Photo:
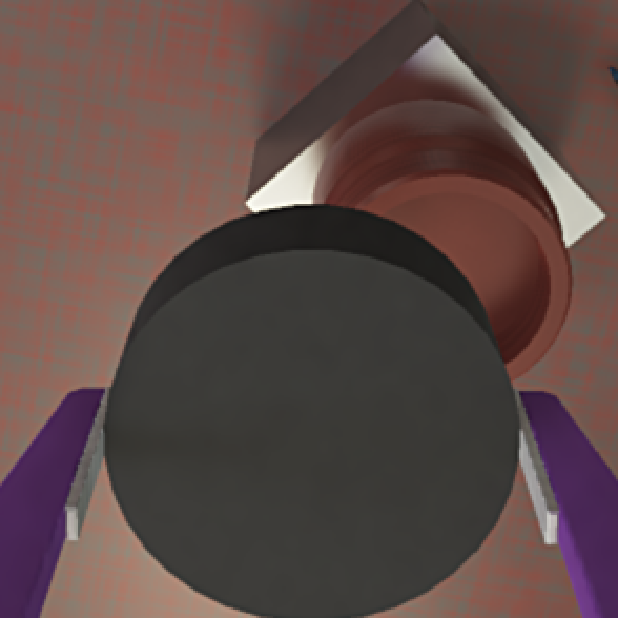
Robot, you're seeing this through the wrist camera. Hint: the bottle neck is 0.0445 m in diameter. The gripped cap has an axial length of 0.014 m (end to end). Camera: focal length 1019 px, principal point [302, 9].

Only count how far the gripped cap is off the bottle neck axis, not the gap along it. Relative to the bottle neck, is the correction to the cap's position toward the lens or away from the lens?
Away from the lens

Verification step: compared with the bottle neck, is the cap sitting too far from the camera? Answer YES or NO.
NO

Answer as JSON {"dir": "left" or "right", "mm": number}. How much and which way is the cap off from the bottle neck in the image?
{"dir": "left", "mm": 22.1}

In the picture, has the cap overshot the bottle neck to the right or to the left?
It has overshot to the left.

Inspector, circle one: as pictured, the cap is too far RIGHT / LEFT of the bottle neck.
Left
